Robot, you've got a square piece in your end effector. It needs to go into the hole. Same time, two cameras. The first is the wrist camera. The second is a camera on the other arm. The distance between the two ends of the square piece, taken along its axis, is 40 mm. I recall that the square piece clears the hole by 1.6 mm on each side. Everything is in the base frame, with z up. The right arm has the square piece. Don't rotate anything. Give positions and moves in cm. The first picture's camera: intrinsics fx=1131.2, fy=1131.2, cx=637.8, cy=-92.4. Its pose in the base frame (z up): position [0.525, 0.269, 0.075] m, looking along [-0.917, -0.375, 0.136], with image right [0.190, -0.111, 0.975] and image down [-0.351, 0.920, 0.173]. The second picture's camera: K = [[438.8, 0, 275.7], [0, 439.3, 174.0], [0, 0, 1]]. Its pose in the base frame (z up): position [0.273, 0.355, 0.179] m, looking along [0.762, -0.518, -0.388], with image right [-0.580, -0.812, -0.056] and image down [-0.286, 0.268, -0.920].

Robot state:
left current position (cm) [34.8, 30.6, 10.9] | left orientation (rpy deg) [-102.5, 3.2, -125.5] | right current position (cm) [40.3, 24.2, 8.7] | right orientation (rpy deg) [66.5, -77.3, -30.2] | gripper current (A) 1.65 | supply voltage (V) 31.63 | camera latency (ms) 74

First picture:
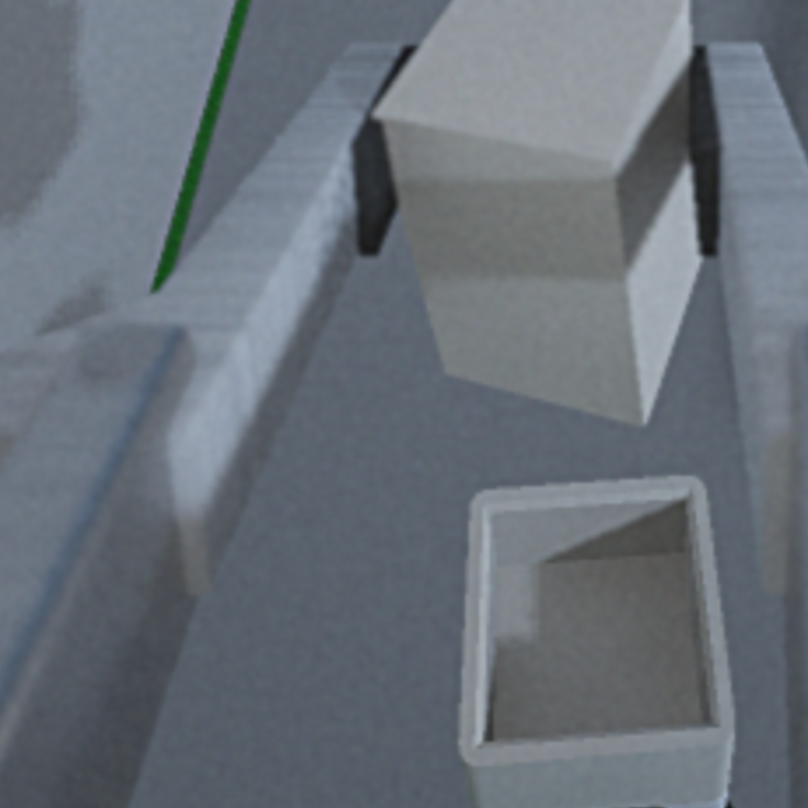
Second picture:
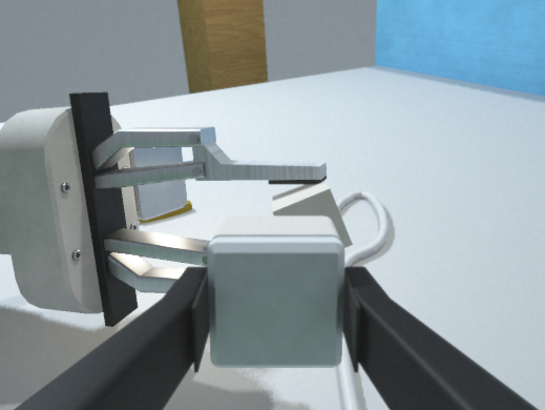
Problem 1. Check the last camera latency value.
74 ms
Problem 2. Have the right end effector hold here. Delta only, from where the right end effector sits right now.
[0.0, 0.0, 0.0]
